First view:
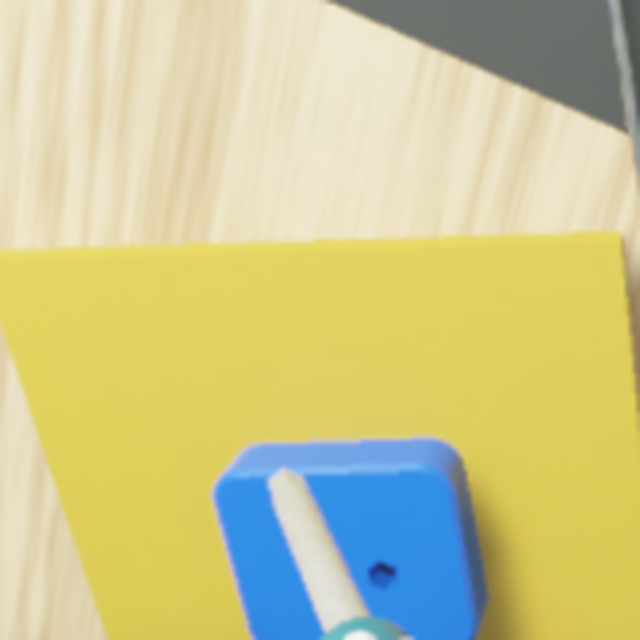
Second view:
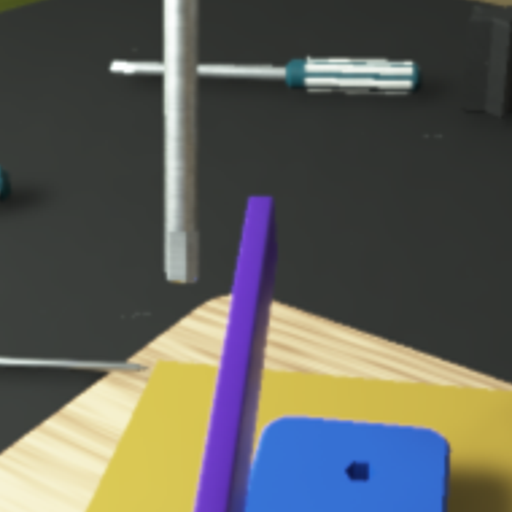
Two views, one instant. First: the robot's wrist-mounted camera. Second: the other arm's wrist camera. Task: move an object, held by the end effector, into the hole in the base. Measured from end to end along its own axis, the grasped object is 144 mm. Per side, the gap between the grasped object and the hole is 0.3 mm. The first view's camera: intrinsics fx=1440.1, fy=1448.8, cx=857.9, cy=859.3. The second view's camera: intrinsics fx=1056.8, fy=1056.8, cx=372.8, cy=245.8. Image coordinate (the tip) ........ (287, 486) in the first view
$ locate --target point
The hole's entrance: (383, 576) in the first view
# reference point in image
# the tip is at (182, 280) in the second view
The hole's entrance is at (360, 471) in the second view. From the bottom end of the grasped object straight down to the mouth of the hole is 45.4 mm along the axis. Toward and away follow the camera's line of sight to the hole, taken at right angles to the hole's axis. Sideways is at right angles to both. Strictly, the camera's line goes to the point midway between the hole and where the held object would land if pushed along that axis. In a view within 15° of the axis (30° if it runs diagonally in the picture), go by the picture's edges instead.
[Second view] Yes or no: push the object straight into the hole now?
No. Swing the object's back end 21° toward the viewer, pivoting on its tip. Move the object 35.8 mm to the right and 6.5 mm toward the viewer. Then guide it straight in.
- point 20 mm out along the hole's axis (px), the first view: (364, 616)
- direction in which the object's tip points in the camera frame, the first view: [-0.43, -0.48, 0.77]
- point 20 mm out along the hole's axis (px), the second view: (362, 397)
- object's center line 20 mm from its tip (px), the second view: (181, 178)
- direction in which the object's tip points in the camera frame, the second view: [-0.03, 0.99, 0.15]
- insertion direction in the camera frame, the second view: [-0.03, 0.87, 0.49]
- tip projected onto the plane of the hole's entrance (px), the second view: (194, 457)
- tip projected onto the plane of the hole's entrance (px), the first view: (343, 405)

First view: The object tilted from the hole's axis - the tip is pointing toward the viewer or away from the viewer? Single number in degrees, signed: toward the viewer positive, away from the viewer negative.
-15

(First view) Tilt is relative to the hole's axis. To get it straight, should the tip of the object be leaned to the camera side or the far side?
Lean it 15° to the camera side.
